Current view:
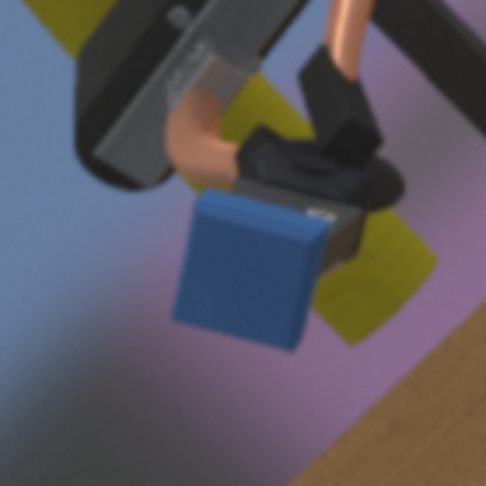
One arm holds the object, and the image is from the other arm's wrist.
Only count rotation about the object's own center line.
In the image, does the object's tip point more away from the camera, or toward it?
Toward
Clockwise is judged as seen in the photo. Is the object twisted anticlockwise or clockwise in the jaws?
Anticlockwise
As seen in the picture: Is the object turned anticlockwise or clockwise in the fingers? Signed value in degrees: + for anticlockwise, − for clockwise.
25
